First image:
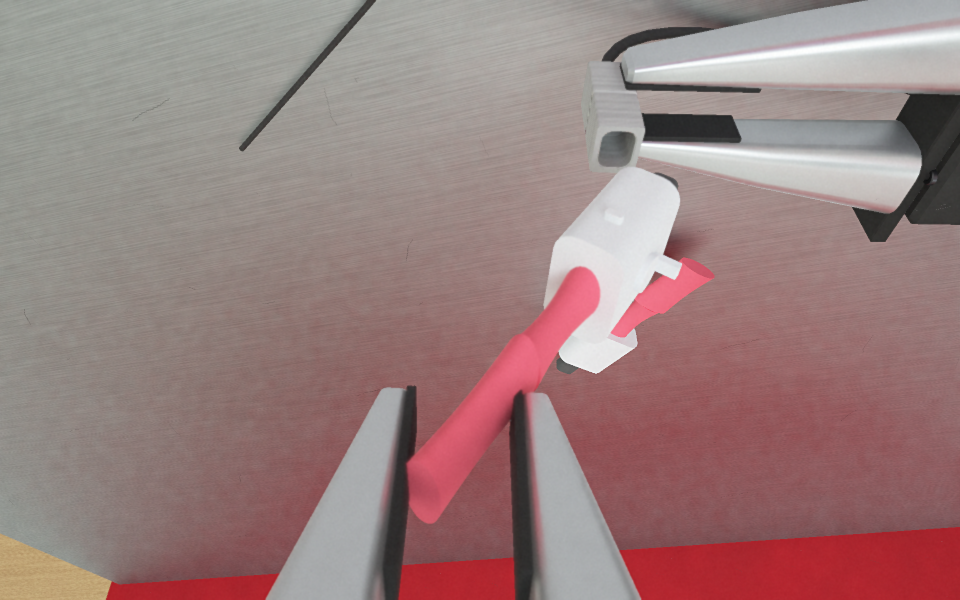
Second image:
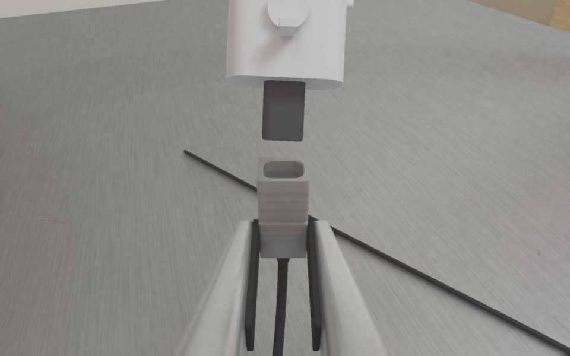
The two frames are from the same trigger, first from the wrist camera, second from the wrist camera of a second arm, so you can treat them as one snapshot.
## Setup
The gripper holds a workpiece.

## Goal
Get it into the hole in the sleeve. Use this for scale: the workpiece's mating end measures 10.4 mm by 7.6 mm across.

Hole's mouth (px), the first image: (616, 150)
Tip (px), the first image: (661, 191)
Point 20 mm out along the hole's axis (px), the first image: (625, 200)
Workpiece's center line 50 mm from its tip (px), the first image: (567, 309)
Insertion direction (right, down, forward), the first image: [0.02, -0.76, 0.65]
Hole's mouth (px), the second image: (283, 168)
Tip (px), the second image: (282, 140)
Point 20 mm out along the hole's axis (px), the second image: (283, 107)
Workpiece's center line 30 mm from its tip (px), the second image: (287, 20)
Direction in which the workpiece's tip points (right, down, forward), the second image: [-0.04, 1.00, 0.04]
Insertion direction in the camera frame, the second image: [0.00, 0.82, 0.58]
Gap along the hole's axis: 15.5 mm
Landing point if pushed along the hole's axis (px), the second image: (282, 188)
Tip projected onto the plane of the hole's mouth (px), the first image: (653, 152)
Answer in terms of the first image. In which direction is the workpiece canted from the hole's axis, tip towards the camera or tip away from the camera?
Away
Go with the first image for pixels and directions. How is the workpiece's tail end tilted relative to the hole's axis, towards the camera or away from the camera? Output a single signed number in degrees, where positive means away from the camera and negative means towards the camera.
-15
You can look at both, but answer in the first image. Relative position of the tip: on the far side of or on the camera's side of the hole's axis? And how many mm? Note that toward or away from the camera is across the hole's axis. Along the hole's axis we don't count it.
Far side, 3.7 mm
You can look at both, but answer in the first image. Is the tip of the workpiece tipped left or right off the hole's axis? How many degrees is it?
Right, 30°
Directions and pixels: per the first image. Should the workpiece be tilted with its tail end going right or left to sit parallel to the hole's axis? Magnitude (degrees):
Right, 30°
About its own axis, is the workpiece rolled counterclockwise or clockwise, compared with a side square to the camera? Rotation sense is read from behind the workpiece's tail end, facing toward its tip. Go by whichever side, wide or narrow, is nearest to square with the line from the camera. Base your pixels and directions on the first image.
Counterclockwise
